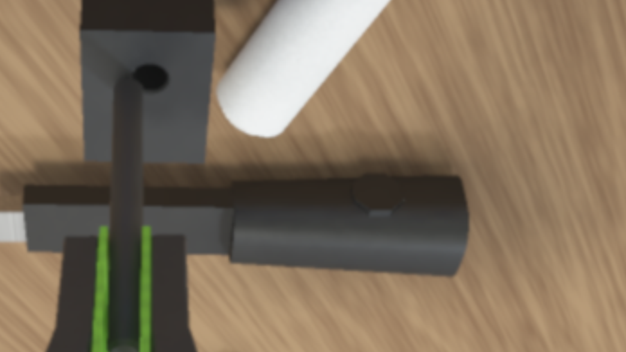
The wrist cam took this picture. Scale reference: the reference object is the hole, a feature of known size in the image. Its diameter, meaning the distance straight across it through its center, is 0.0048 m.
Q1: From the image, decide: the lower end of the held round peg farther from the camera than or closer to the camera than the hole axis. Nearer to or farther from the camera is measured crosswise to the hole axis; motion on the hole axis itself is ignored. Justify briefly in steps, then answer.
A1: Tip at (128, 87), hole at (149, 79)
Gap along the axis ≈ 0.2 mm
Pushed straight in, it lands at (128, 86)
Its miss has a component of 7.9 px farther from the camera
Scale that way ≈ 5.58 px/mm
Offset = 7.9 / 5.58 = 1.4 mm
Final answer: Farther
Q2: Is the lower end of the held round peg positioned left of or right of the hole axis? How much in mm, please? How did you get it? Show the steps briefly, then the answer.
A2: Tip at (128, 87), hole at (149, 79)
Gap along the axis ≈ 0.2 mm
Pushed straight in, it lands at (128, 86)
Its miss has a component of 21.4 px left
Scale that way ≈ 7.31 px/mm
Offset = 21.4 / 7.31 = 2.9 mm
Final answer: 2.9 mm left
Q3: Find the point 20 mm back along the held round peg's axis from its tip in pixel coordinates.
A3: (126, 194)
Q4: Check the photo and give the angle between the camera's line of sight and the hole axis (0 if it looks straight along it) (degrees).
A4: 41
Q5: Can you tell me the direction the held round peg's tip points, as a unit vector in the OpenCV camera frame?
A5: [-0.01, -0.80, 0.61]
